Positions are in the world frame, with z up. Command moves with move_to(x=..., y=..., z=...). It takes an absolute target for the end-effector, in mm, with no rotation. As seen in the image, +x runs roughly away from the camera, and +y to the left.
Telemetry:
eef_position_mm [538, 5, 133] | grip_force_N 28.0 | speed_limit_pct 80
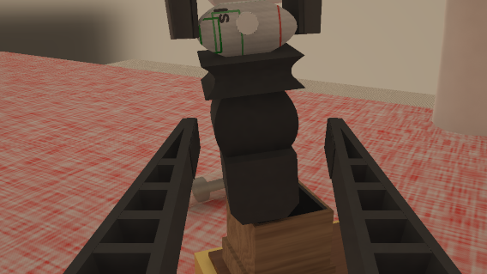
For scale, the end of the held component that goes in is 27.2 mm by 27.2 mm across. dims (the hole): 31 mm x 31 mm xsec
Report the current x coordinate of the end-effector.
538

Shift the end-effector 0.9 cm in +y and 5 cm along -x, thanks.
move_to(x=488, y=14, z=133)
